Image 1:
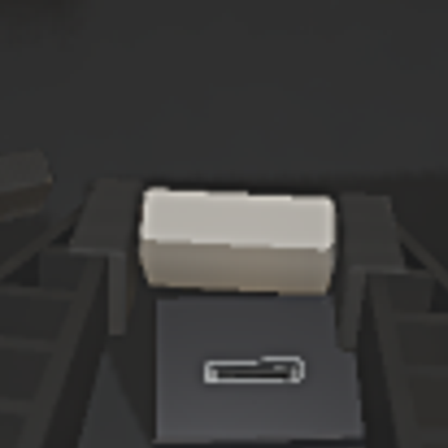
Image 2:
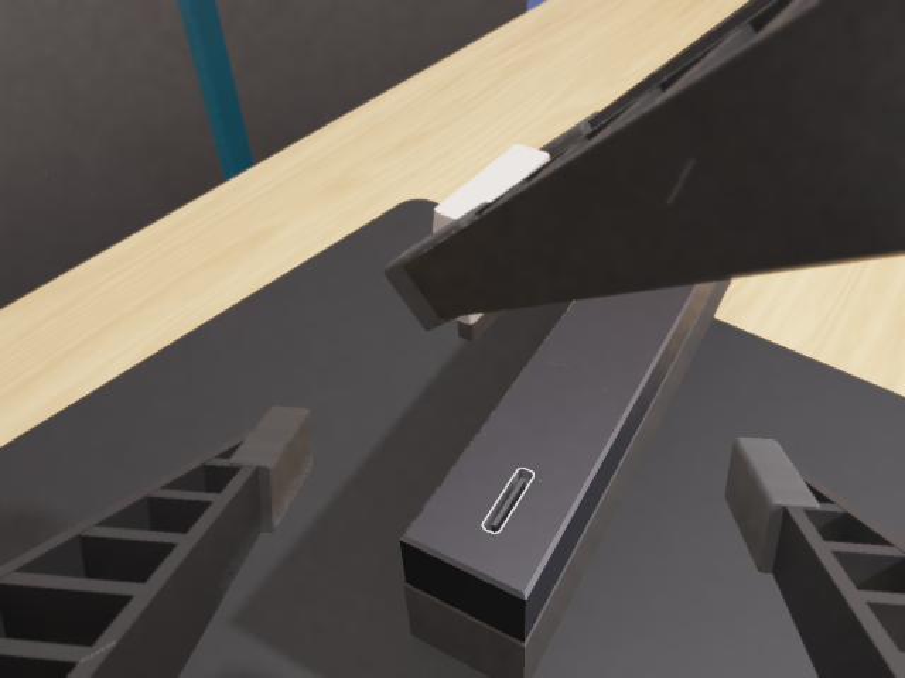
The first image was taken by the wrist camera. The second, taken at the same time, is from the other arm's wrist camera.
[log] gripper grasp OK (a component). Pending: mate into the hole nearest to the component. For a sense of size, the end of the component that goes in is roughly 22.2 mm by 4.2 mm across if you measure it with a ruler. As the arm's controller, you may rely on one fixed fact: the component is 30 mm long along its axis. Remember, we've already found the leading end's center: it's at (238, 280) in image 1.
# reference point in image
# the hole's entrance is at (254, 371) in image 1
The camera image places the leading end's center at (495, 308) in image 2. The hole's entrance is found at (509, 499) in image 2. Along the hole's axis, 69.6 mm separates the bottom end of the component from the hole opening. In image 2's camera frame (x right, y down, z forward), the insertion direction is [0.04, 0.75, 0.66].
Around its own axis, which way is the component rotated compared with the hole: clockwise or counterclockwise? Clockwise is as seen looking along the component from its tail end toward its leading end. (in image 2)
Clockwise
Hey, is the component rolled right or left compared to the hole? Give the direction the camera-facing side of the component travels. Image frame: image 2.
Left
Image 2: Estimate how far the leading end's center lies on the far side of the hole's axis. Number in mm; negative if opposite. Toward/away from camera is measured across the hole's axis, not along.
-4.6
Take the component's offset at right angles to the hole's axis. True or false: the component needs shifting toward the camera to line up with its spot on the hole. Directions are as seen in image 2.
False
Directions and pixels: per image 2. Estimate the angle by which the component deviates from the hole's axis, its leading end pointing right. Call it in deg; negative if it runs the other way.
0
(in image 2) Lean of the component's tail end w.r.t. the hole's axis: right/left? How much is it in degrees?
0°
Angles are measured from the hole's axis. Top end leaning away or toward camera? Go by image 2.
toward
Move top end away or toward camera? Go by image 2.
away
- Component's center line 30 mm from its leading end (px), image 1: (237, 219)
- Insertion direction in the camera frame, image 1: [0.05, 0.49, 0.87]
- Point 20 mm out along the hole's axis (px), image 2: (509, 450)
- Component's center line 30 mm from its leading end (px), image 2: (494, 181)
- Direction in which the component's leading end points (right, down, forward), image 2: [0.04, 0.73, 0.68]
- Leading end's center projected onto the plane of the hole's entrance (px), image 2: (496, 513)
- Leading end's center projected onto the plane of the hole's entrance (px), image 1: (230, 368)
